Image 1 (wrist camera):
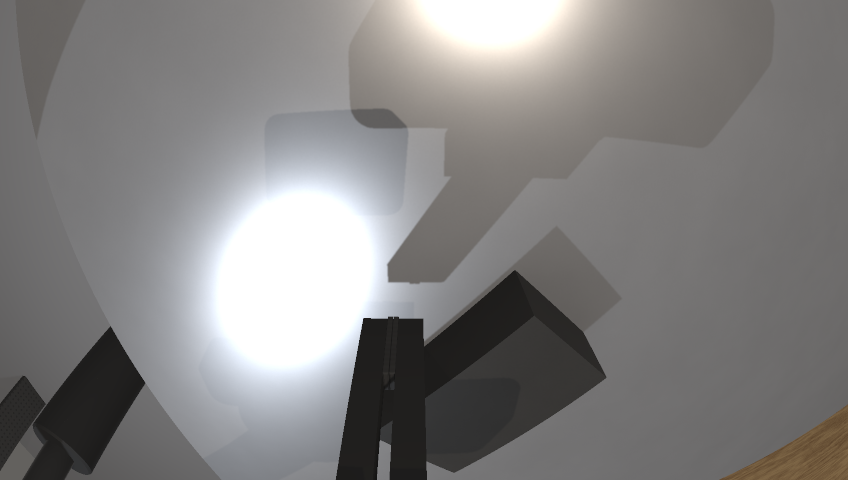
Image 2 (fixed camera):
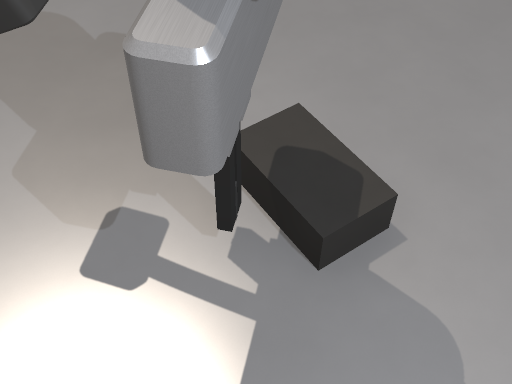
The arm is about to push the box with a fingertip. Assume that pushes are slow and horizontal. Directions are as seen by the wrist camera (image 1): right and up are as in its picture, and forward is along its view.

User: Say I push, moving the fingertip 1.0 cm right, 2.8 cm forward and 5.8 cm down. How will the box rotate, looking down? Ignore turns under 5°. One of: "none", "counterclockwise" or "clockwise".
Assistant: counterclockwise

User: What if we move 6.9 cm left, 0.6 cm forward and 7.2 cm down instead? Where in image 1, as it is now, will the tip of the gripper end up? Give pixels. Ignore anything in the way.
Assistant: (262, 452)

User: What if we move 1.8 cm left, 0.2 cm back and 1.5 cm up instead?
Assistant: (348, 288)
